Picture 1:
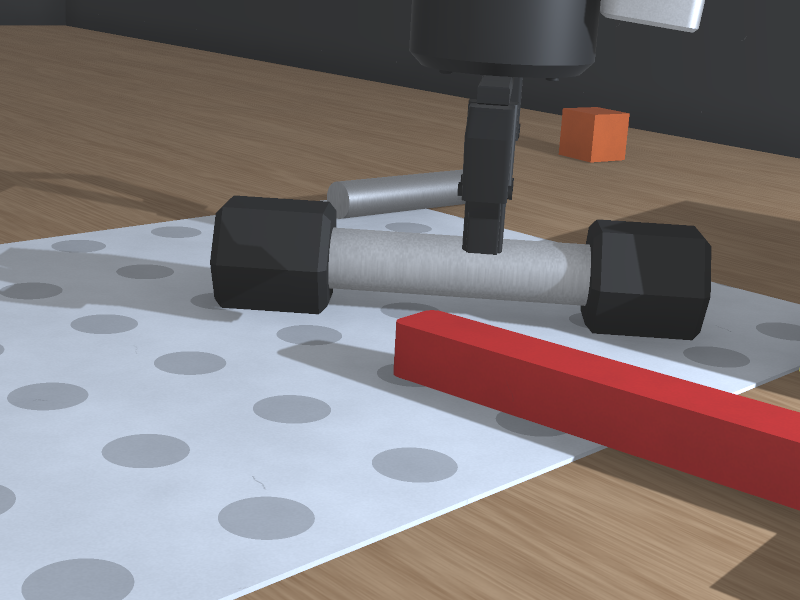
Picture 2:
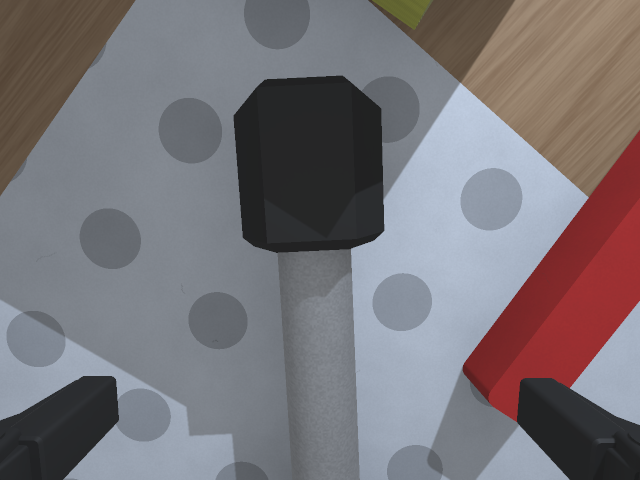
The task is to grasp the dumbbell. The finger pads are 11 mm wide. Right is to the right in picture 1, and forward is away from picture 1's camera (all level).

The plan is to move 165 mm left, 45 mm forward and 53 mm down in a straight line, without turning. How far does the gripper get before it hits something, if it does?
About 142 mm
